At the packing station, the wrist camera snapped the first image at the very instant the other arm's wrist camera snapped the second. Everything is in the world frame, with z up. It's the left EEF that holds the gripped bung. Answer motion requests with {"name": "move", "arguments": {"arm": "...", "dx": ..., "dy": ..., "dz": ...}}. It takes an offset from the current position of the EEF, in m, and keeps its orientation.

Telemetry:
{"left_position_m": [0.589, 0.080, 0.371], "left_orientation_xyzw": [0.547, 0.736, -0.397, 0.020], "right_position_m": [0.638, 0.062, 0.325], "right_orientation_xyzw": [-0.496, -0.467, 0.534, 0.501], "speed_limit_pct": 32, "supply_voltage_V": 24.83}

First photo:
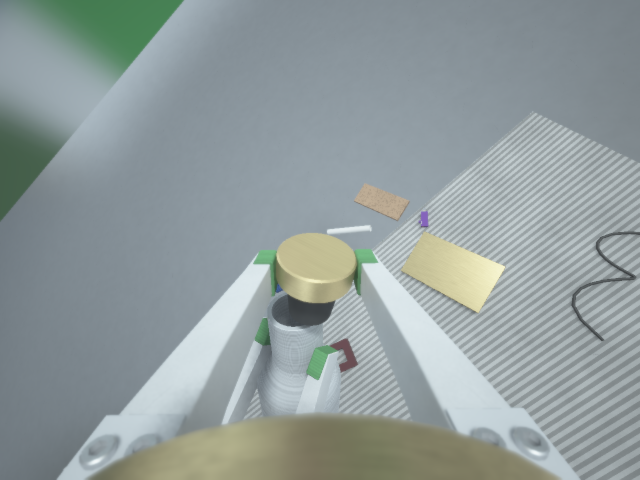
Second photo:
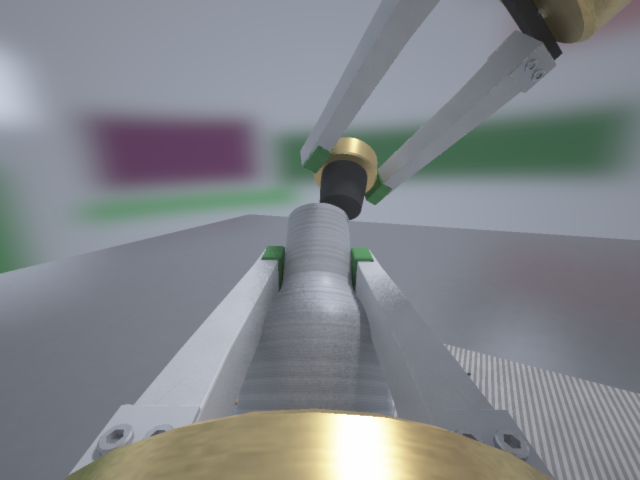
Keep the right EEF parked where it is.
{"name": "move", "arguments": {"arm": "right", "dx": 0.000, "dy": 0.000, "dz": 0.000}}
